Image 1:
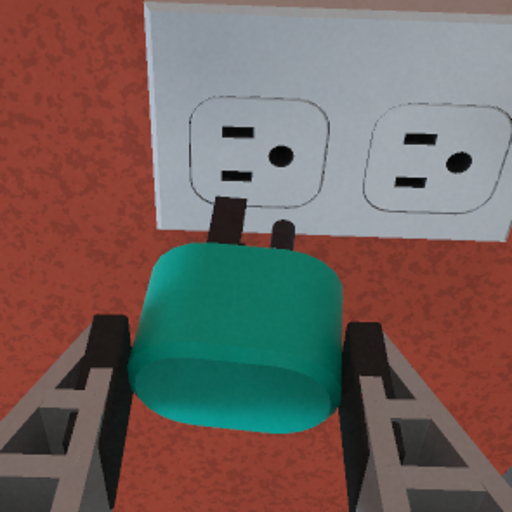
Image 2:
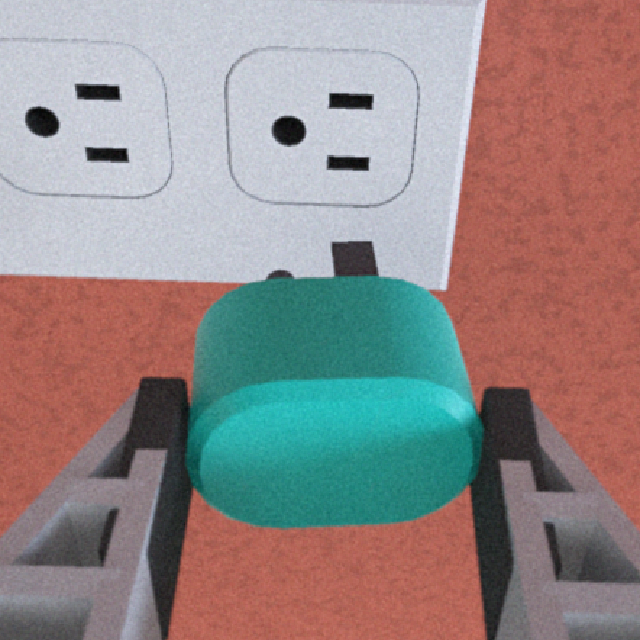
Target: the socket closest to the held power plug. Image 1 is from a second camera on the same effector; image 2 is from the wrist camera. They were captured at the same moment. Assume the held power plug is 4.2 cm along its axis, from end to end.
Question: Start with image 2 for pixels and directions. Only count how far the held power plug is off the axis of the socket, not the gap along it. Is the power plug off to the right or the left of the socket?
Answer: It's off to the right.
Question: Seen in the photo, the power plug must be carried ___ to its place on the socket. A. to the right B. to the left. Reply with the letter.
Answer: B
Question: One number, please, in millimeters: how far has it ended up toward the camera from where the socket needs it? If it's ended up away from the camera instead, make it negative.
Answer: -6 mm
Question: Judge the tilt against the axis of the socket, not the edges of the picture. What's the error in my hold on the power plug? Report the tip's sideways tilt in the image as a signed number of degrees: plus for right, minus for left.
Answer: -5°
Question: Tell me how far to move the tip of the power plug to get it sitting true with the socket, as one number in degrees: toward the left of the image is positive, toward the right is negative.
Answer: -5°
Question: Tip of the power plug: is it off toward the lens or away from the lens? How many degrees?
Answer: Away from the lens, 7°
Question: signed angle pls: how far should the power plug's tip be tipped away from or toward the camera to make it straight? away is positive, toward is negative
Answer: -7°
